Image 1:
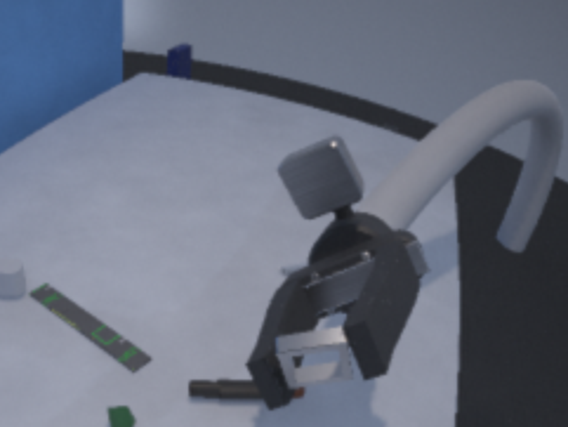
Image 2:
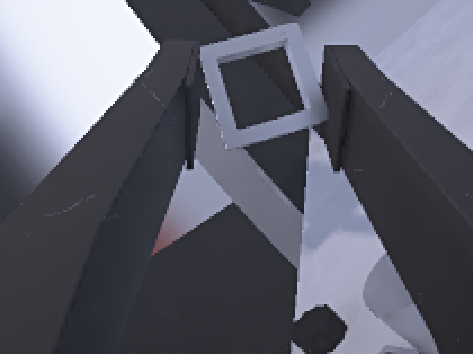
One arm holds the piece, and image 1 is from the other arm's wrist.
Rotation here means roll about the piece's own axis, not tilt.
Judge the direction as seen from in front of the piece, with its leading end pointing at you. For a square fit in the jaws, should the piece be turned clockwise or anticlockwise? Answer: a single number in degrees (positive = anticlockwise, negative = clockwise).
18
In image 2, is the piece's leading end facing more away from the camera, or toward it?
away
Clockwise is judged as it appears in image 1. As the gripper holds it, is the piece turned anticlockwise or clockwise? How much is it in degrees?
clockwise, 18°
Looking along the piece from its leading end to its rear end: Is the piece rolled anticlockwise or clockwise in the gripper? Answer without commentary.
clockwise
